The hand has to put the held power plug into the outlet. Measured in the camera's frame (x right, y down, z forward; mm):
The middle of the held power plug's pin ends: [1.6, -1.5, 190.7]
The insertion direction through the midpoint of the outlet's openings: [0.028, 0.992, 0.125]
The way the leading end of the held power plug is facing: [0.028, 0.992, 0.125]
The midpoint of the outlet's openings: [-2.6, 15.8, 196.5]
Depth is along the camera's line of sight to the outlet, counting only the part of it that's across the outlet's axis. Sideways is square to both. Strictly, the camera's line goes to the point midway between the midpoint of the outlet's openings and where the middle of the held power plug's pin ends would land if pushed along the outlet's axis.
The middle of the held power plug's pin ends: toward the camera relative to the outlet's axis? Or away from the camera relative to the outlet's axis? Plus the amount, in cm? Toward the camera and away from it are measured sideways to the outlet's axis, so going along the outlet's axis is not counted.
0.36 cm toward
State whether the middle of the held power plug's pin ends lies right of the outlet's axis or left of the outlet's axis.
right
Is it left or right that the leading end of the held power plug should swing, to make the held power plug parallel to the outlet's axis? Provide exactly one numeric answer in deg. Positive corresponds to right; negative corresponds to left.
0
